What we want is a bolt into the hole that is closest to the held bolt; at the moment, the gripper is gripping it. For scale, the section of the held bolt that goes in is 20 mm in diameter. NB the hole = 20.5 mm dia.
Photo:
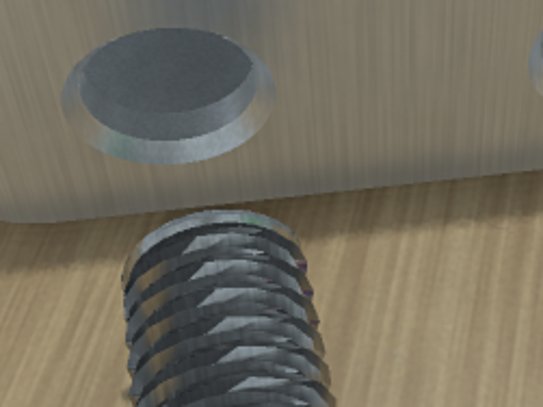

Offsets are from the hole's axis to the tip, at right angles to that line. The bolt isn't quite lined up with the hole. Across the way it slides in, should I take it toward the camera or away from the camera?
toward

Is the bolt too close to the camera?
No.

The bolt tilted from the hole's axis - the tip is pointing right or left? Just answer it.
left

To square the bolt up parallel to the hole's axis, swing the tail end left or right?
left

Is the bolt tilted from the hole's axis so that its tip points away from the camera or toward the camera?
away

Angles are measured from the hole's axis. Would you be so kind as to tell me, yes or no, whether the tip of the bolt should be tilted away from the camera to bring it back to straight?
No

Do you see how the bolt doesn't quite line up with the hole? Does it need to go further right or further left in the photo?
It needs to go further left.

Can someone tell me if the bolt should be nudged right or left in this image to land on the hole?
It should be nudged left.
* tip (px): [212, 263]
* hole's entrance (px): [169, 99]
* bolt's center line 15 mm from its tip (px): [231, 393]
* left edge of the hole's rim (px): [79, 104]
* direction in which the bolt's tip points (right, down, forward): [-0.15, -0.62, 0.77]
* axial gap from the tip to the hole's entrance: 19 mm
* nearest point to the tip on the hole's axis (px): [173, 243]
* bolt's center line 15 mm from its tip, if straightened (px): [220, 398]
